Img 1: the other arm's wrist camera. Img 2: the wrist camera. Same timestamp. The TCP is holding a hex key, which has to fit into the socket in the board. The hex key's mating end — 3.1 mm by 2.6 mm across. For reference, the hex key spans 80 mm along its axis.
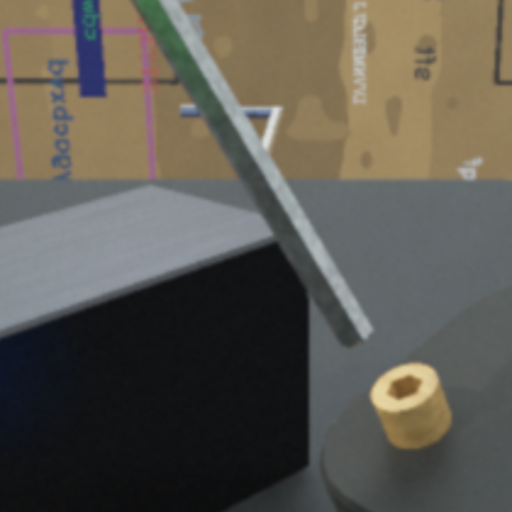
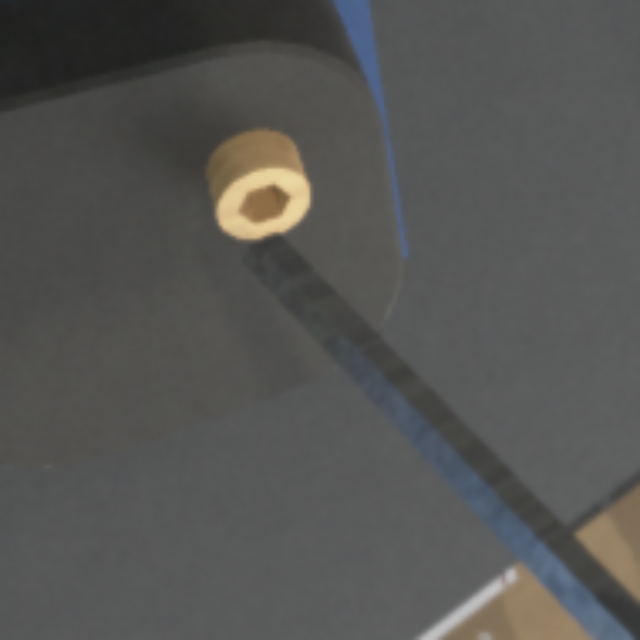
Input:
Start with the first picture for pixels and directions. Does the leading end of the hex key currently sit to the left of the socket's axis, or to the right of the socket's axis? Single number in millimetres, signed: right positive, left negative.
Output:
-2.2
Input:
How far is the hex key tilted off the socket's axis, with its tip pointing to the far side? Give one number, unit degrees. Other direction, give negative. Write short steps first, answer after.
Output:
If it were straight, the hex key would be seen about 55° from end-on
It's seen about 69° from end-on
Its tail end leans 69 - 55 = 14° to the far side, so its tip points to the near side
So: -14
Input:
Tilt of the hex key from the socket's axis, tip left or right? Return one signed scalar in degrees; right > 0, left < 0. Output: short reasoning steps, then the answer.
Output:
Tip at (357, 338)
20 mm back along its center line: (230, 128)
If it were straight, that would be at (273, 130)
The difference has a component of 39.9 px left
At about 13.33 px/mm, that's 39.9 / 13.33 = 3.0 mm
Its tail end leans asin(3.0 / 20) = 9° that way, so its tip points right
So: 9
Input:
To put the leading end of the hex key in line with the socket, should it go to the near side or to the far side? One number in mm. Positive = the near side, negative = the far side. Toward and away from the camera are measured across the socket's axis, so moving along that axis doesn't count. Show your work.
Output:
The first picture: tip at (357, 338), socket at (404, 387)
The second picture: tip at (264, 250), socket at (264, 204)
Let g be the gap along the axis, d the offset away from the first picture's camera, and s the offset to the right in the first picture
s ≈ -2.2 mm
In the first picture it looks 5.1 mm out along the axis: 0.79 g + 0.61 d + 0.01 s = 5.1
In the second picture it looks -0.8 mm across the axis (right is positive): 0.86 d - 0.52 s = -0.8
Solving: g = 8.2 mm, d = -2.3 mm
So: -2.3
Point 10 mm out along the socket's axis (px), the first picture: (369, 298)
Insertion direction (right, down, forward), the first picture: [0.32, 0.68, 0.66]
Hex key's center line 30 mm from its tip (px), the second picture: (528, 527)
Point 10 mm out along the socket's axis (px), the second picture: (292, 297)
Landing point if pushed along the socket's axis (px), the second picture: (243, 175)
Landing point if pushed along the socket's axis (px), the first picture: (387, 411)
